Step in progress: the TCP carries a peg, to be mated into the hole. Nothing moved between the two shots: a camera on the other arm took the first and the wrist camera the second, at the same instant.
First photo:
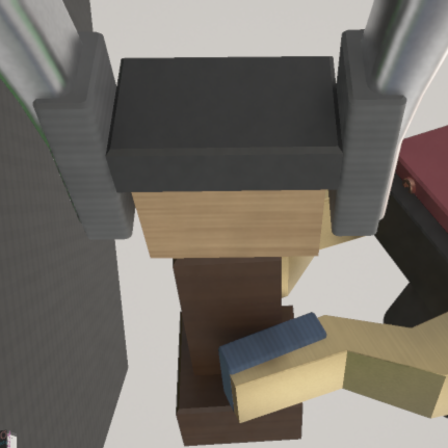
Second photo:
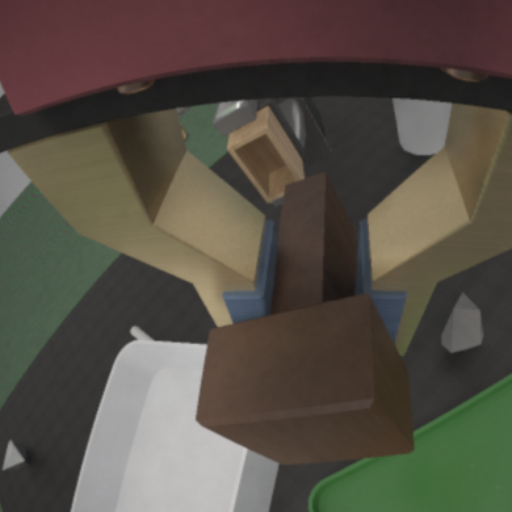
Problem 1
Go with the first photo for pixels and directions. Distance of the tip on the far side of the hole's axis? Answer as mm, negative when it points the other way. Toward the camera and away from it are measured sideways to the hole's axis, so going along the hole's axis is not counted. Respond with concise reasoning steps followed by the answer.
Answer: The first photo: tip at [226, 239], hole at [235, 218]
The second photo: tip at [322, 206], hole at [267, 167]
Let g be the gap along the axis, d the offset away from the first photo's camera, and s the offset to the right in the first photo
s ≈ -2.0 mm
In the first photo it looks 4.4 mm out along the axis: 0.6 g - 0.8 d - 0.01 s = 4.4
In the second photo it looks 15.3 mm across the axis (right is positive): 0.91 d - 0.41 s = 15.3
Solving: g = 28.5 mm, d = 15.9 mm
So: 15.9

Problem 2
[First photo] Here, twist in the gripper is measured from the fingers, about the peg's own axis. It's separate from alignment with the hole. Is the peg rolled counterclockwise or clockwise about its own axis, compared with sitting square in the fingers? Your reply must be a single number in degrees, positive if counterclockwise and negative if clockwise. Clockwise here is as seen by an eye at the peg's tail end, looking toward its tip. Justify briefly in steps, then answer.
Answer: Across its tip, its midline runs from [178, 242] to [274, 237]
Square in the fingers, that would run from [180, 254] to [270, 225]
So it's rolled about 21° counterclockwise
So: 21

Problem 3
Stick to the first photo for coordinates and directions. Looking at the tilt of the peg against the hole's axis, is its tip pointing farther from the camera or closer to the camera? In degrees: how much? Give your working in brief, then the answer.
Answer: Tip at [226, 239]
30 mm back along its center line: [234, 319]
If it were straight, that would be at [233, 306]
The difference has a component of 14.1 px closer to the camera
At about 3.46 px/mm, that's 14.1 / 3.46 = 4.1 mm
Its tail end leans asin(4.1 / 30) = 8° that way, so its tip points farther from the camera
So: Farther, 8 degrees

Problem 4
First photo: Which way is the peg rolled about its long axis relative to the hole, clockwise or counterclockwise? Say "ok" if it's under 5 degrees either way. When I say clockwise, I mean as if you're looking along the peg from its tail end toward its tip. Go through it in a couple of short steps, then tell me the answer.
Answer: Across its tip, its midline runs from [178, 242] to [274, 237]
Matched to the hole, that would run from [178, 240] to [274, 238]
So it's rolled about 2° clockwise
So: ok

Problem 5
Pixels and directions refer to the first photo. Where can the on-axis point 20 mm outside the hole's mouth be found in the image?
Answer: [240, 280]

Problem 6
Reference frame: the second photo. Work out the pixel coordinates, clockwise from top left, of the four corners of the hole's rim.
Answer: [233, 150], [266, 133], [299, 184], [269, 198]

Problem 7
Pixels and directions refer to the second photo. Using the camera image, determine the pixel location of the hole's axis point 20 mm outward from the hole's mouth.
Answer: [267, 201]

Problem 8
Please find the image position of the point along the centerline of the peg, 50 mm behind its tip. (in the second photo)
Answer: [317, 365]

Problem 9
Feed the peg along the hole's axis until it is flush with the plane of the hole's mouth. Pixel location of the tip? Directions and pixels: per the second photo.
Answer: [313, 155]

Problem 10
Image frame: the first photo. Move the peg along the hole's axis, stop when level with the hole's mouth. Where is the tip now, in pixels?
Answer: [217, 149]

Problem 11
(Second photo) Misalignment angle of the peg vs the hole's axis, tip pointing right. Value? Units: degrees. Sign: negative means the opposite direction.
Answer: 7
